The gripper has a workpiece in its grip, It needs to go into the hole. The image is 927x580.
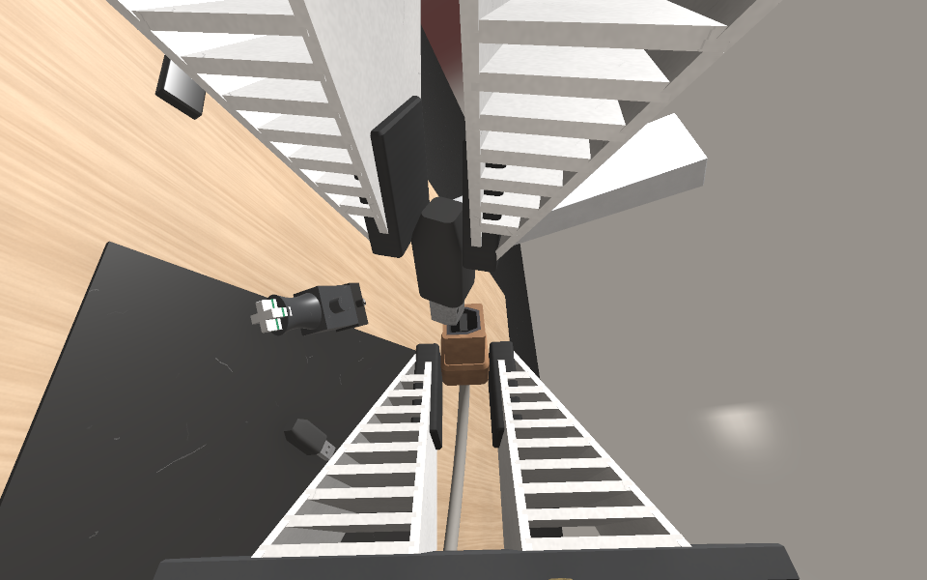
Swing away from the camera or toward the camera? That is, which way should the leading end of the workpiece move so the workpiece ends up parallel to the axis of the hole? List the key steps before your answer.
Leading end at x=448, y=314
30 mm back along its center line: x=444, y=234
If it were straight, that would be at x=442, y=227
The difference has a component of 6.8 px toward the camera
At about 2.56 px/mm, that's 6.8 / 2.56 = 2.7 mm
Its tail end leans asin(2.7 / 30) = 5° that way, so its leading end points away from the camera
Final answer: Toward
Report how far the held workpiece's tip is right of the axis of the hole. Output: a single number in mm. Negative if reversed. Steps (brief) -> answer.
Leading end at x=448, y=314, hole at x=463, y=320
Gap along the axis ≈ 0.5 mm
Pushed straight in, it lands at x=448, y=315
Its miss has a component of 14.1 px left
Scale that way ≈ 3.44 px/mm
Offset = 14.1 / 3.44 = 4.1 mm
Final answer: -4.1
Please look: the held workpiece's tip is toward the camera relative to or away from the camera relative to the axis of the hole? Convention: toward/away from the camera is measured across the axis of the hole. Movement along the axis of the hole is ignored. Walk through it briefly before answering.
Leading end at x=448, y=314, hole at x=463, y=320
Gap along the axis ≈ 0.5 mm
Pushed straight in, it lands at x=448, y=315
Its miss has a component of 5.8 px away from the camera
Scale that way ≈ 2.63 px/mm
Offset = 5.8 / 2.63 = 2.2 mm
Final answer: Away
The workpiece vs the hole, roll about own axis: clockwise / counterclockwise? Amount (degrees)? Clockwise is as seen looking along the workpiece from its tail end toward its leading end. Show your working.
Across its leading end, its midline runs from x=437, y=310 to x=460, y=318
Matched to the hole, that would run from x=436, y=314 to x=461, y=313
So it's rolled about 26° clockwise
Final answer: Clockwise, 26°
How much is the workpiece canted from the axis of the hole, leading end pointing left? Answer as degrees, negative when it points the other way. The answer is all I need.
1
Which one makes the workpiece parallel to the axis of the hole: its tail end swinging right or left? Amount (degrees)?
Left, 1°
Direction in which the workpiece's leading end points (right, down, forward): [0.00, 0.64, 0.76]
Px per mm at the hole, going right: 3.5
